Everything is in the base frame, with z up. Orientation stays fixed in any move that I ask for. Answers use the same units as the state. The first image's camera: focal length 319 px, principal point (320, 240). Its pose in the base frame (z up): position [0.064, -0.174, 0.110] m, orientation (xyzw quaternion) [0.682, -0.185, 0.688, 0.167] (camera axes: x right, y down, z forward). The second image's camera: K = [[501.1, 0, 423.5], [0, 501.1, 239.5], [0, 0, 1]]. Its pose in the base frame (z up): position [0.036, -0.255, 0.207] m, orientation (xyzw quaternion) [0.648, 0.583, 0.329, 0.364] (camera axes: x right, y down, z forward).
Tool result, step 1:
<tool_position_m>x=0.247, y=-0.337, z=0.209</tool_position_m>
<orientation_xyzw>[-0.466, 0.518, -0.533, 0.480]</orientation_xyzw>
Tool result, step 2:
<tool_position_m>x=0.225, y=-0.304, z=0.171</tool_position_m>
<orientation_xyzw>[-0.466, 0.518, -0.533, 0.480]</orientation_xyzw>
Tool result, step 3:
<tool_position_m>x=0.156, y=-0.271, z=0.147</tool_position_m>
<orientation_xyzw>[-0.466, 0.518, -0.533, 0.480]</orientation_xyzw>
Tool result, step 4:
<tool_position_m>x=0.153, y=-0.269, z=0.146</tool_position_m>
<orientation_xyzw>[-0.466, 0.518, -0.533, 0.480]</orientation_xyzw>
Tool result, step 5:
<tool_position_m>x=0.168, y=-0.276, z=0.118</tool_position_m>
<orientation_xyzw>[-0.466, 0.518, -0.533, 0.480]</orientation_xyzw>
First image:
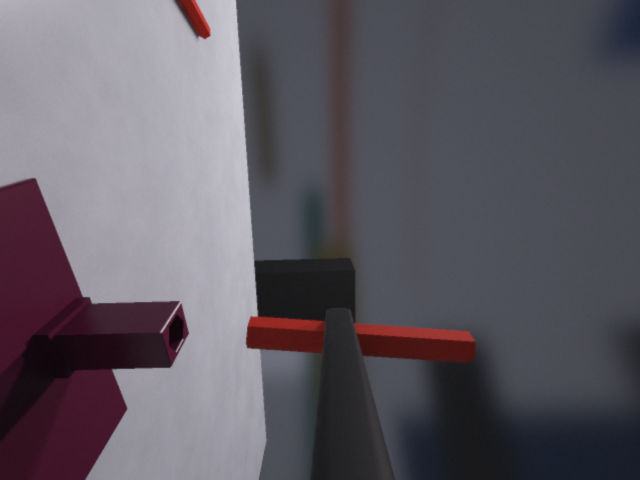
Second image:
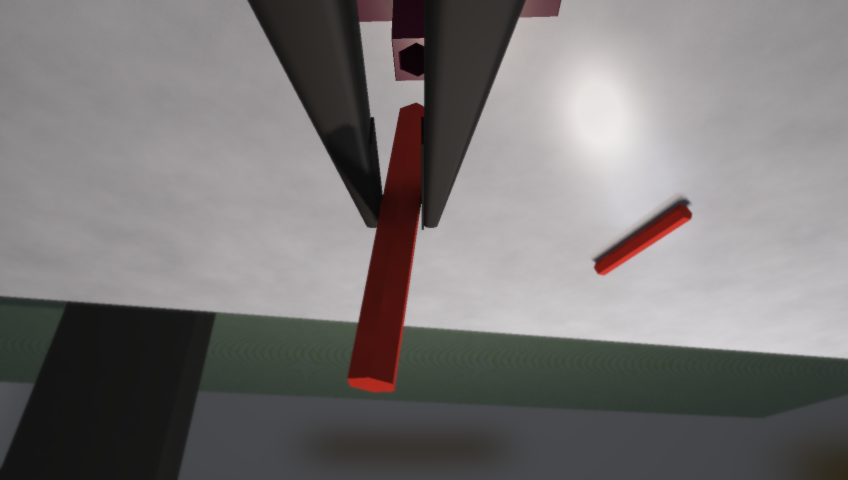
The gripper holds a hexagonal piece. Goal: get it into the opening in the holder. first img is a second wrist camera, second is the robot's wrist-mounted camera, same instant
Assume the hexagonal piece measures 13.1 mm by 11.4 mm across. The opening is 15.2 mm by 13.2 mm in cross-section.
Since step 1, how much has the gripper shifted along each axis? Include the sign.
x=-0.079, y=0.061, z=-0.091
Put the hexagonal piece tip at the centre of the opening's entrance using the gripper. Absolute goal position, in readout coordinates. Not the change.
x=0.169, y=-0.276, z=0.088
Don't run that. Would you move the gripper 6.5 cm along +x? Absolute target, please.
x=0.233, y=-0.276, z=0.118
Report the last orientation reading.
[-0.466, 0.518, -0.533, 0.480]
